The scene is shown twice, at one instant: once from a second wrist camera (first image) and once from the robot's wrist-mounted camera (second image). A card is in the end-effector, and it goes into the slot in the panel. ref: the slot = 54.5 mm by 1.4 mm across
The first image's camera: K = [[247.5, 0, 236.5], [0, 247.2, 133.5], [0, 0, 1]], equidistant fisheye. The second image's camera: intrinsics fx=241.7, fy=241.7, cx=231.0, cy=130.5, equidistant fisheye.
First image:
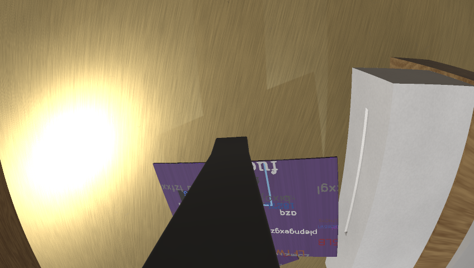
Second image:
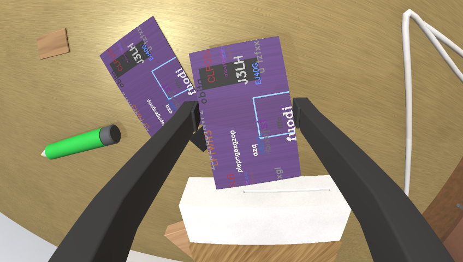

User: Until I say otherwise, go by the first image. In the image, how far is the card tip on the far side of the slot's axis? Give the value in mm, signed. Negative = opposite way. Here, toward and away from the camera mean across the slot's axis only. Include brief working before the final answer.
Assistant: The first image: tip at [338, 214], slot at [357, 181]
The second image: tip at [258, 183], slot at [288, 190]
Let g be the gap along the axis, d the offset away from the first image's camera, and s the offset downward in the first image
s ≈ 12.0 mm
In the first image it looks 8.9 mm out along the axis: 0.92 g + 0.4 d - 0.03 s = 8.9
In the second image it looks -18.8 mm across the axis (right is positive): -0.75 d - 0.66 s = -18.8
Solving: g = 3.8 mm, d = 14.5 mm
Answer: 14.5
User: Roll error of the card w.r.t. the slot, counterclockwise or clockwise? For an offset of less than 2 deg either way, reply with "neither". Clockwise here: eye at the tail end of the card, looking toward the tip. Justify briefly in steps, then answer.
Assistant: Across its tip, its midline runs from [337, 254] to [337, 160]
Matched to the slot, that would run from [337, 252] to [337, 161]
So it's rolled about 3° counterclockwise
Answer: counterclockwise
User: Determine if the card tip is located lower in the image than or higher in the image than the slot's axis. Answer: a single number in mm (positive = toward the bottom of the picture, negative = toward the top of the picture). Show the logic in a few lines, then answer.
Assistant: Tip at [338, 214], slot at [357, 181]
Gap along the axis ≈ 3.7 mm
Pushed straight in, it lands at [346, 213]
Its miss has a component of 30.0 px toward the bottom of the picture
Scale that way ≈ 2.5 px/mm
Offset = 30.0 / 2.5 = 12.0 mm
Answer: 12.0
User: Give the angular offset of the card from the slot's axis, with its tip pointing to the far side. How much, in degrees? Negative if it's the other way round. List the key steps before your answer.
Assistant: If it were straight, the card would be seen about 71° from end-on
It's seen about 90° from end-on
Its tail end leans 90 - 71 = 19° to the far side, so its tip points to the near side
Answer: -19
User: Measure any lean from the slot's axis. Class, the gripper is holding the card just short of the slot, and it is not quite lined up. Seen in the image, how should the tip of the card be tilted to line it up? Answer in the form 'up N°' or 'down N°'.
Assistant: up 5°
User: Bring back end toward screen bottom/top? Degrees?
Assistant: Toward screen bottom, 5°
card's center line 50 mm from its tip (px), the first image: [229, 212]
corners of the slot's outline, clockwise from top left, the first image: [366, 112], [368, 113], [346, 232], [345, 230]
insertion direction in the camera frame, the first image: [1.00, -0.06, -0.06]
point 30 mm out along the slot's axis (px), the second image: [291, 150]
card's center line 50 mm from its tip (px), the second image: [244, 103]
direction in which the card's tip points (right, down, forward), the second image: [0.18, 0.97, 0.15]
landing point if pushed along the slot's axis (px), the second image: [258, 187]
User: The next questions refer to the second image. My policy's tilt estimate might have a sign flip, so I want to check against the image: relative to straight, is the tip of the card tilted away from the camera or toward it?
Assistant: The tip is tilted toward the camera.
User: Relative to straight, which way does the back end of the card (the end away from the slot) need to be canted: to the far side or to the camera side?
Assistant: Camera side
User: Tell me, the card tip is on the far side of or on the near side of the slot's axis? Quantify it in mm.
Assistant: far side, 2.0 mm
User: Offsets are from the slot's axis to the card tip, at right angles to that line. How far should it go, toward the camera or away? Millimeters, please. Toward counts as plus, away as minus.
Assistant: +2.0 mm
